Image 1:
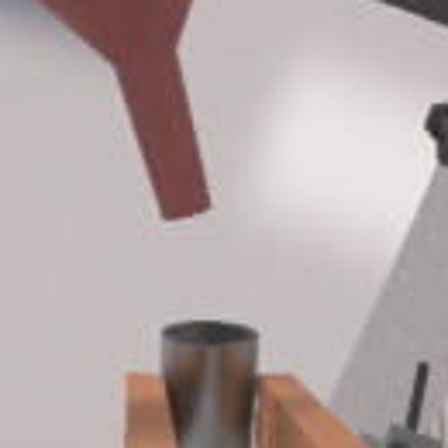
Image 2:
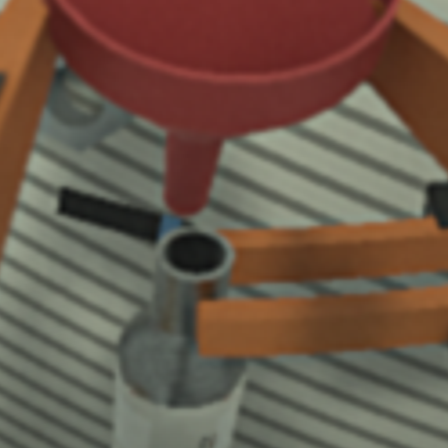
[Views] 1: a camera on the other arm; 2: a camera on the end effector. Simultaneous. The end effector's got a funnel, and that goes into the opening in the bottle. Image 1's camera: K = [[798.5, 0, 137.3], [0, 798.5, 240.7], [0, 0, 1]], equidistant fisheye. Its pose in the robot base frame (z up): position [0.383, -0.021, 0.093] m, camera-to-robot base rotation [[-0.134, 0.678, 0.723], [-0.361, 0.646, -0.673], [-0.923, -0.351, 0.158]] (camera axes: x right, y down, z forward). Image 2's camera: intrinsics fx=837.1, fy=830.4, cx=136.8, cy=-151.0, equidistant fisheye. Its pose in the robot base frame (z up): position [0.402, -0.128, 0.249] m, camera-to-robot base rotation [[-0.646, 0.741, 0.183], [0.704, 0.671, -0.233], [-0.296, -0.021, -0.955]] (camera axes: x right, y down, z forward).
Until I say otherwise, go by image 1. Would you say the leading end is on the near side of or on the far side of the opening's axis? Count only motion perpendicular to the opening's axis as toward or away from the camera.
Far side
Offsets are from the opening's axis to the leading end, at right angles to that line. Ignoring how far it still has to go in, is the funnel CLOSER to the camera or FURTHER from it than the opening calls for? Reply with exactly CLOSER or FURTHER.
FURTHER
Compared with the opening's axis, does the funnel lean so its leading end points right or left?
Right
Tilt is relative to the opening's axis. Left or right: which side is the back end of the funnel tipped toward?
Left
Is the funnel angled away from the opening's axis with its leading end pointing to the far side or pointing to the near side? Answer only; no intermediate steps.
Far side
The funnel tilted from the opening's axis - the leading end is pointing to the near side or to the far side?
Far side
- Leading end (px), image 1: (187, 213)
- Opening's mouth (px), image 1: (210, 332)
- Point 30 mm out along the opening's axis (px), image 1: (216, 143)
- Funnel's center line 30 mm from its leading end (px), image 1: (136, 29)
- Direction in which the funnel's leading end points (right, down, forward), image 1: [0.27, 0.95, 0.18]
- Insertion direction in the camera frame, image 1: [-0.02, 0.99, 0.16]
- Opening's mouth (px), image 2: (195, 252)
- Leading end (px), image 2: (185, 198)
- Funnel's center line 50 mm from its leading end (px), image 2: (214, 14)
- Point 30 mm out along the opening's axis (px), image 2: (207, 139)
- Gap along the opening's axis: 18.7 mm
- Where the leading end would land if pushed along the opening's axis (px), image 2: (178, 265)
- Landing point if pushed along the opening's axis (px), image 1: (184, 327)
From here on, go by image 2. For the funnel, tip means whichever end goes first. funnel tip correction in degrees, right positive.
2
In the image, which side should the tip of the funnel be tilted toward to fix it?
Right
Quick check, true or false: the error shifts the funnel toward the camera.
True
